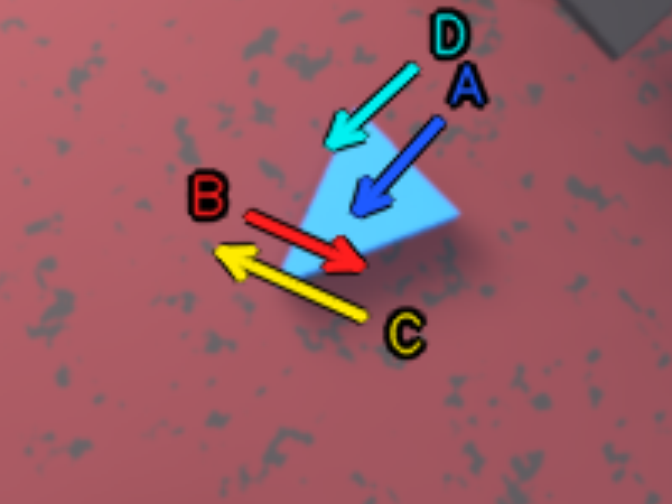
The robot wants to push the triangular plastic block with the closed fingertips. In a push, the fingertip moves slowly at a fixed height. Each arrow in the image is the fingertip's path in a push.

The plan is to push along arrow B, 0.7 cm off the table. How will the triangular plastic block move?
It slides, and turns counterclockwise by about 55° (seen from above).

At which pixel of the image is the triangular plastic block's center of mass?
[363, 204]

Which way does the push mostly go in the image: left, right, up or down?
right

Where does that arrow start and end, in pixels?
From [250, 216] to [358, 265]
